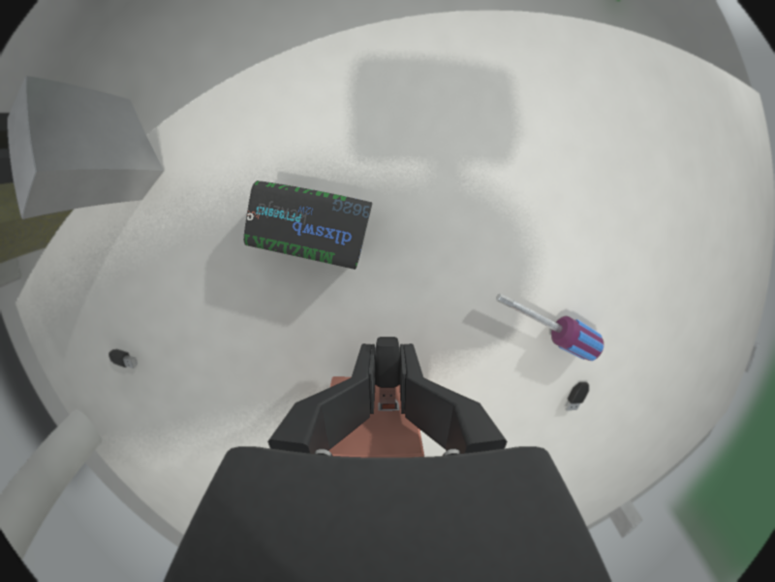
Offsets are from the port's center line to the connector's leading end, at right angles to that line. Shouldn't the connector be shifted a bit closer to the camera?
Yes
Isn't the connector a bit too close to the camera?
No
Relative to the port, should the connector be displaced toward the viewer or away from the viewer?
Toward the viewer
